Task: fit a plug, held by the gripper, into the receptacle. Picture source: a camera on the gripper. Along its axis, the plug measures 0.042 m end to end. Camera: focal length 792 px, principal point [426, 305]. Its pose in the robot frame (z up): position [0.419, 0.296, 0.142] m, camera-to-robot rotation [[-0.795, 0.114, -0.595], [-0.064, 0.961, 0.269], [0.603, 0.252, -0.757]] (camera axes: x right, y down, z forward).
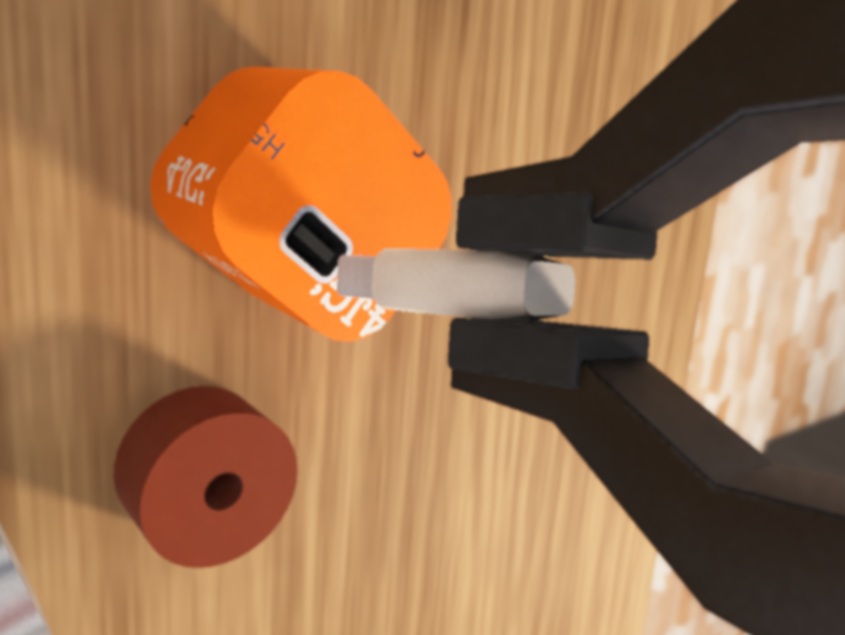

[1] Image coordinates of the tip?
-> [362, 276]
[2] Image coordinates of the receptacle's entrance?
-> [317, 244]
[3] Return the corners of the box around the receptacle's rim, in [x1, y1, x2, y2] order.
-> [281, 207, 350, 281]
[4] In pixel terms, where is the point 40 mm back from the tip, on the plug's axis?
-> [540, 288]
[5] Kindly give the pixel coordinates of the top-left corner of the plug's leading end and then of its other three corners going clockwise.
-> [337, 254], [387, 258], [385, 298], [335, 296]
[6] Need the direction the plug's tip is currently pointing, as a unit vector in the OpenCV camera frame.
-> [-0.71, -0.07, 0.70]
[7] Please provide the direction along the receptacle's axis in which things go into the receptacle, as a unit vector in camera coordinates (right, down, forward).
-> [-0.60, -0.25, 0.76]
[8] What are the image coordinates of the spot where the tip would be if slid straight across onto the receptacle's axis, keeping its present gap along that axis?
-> [340, 254]
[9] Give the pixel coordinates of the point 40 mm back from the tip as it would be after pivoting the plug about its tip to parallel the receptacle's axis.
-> [512, 338]
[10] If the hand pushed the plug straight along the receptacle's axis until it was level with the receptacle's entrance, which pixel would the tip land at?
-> [338, 266]
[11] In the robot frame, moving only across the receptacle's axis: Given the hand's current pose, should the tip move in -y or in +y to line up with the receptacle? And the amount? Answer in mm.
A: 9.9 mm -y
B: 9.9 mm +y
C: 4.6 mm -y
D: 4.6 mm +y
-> C
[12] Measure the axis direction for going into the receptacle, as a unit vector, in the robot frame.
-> [0.00, 0.00, -1.00]
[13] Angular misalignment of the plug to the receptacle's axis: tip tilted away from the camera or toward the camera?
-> Toward
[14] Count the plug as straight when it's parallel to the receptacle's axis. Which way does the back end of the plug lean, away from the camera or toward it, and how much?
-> Away from the camera, 3.8 degrees.
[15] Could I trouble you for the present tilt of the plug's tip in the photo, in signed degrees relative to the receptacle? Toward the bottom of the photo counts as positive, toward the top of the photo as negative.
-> +12.1°
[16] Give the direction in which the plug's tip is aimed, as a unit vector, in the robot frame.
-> [0.14, 0.17, -0.98]
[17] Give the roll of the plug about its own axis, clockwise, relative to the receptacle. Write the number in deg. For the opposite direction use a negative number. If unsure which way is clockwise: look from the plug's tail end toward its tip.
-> -31.2
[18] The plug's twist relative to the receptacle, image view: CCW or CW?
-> CCW
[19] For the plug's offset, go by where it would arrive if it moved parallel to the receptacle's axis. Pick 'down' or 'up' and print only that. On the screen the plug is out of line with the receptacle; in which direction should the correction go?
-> up
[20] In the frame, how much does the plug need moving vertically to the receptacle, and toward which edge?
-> 2.3 mm, toward the top edge
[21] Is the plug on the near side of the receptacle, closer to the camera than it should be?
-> No
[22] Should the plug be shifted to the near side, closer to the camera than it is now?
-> Yes
